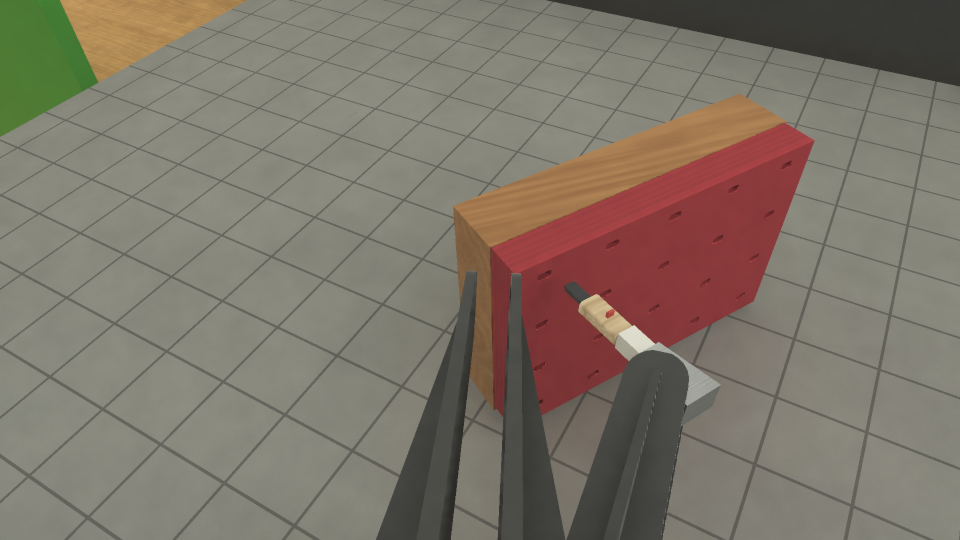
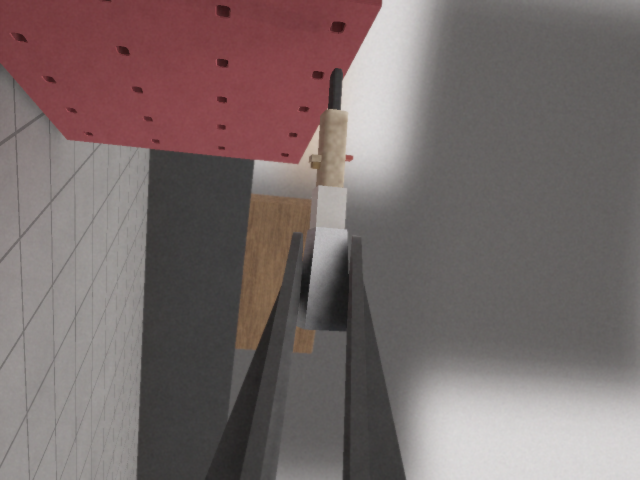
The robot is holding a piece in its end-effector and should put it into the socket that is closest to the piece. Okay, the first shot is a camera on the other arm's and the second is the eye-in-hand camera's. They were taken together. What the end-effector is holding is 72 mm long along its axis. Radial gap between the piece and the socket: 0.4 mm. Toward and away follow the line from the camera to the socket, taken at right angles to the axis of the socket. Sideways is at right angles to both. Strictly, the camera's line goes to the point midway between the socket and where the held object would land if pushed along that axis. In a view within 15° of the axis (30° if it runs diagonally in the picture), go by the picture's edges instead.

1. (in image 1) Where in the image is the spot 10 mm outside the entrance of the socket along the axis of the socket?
[558, 290]
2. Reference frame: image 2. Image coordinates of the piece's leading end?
[336, 70]
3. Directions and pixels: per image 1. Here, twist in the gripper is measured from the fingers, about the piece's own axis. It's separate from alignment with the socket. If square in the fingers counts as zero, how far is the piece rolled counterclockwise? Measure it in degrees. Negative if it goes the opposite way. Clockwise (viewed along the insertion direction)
-14.1
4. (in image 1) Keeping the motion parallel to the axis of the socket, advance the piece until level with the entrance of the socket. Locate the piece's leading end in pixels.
[553, 269]
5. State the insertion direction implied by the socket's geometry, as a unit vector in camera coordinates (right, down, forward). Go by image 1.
[-0.51, -0.60, 0.62]
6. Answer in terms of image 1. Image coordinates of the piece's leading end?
[568, 284]
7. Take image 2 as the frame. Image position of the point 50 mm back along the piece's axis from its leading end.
[325, 247]
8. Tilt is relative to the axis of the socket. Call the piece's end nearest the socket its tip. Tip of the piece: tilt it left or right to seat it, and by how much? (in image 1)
Right by 3.1°
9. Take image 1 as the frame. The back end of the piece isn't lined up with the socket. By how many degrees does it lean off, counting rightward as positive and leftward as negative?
+3.1°
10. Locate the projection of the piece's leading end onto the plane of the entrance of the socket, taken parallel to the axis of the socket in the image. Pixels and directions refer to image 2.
[339, 35]
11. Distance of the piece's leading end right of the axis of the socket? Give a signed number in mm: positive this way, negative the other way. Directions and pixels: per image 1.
4.6
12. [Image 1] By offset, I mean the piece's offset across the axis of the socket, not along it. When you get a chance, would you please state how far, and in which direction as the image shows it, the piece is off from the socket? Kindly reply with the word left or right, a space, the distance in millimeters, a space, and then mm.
right 4.6 mm
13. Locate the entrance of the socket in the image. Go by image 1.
[544, 275]
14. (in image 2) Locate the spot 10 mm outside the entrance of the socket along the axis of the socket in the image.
[335, 62]
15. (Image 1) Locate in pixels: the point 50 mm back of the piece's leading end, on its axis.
[655, 364]
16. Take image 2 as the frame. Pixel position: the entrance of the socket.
[337, 27]
